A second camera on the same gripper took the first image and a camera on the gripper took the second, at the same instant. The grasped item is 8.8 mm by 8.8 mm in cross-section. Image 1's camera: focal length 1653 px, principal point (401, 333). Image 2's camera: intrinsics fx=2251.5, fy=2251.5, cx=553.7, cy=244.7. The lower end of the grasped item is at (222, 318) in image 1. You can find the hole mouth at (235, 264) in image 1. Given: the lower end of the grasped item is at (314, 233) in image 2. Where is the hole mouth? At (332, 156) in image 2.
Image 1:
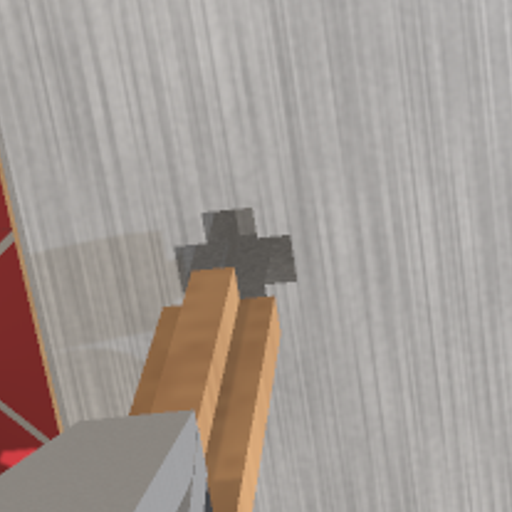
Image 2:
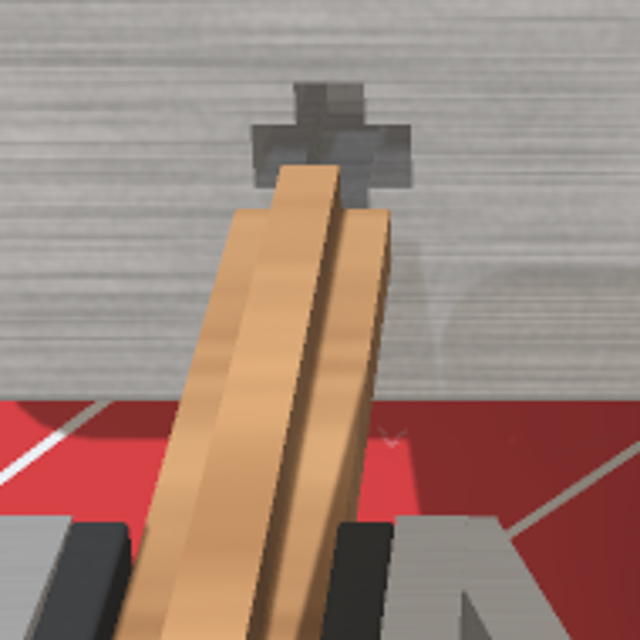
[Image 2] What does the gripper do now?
It's lined up and straight, so slide it straight in.
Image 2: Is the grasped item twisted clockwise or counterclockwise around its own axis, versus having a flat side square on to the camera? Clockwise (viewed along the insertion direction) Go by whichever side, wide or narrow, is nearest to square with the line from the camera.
counterclockwise
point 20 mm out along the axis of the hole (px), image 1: (210, 373)
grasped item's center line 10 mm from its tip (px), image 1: (208, 378)
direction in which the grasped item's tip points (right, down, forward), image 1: [0.01, -0.44, 0.90]
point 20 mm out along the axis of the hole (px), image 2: (299, 306)
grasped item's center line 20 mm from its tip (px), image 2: (277, 409)
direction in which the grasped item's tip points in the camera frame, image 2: [0.00, -0.44, 0.90]
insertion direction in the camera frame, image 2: [0.00, -0.44, 0.90]
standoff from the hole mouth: 11 mm
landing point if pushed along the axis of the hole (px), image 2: (331, 157)
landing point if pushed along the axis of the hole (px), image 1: (235, 263)
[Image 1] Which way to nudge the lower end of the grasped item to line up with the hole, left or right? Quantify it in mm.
0 mm
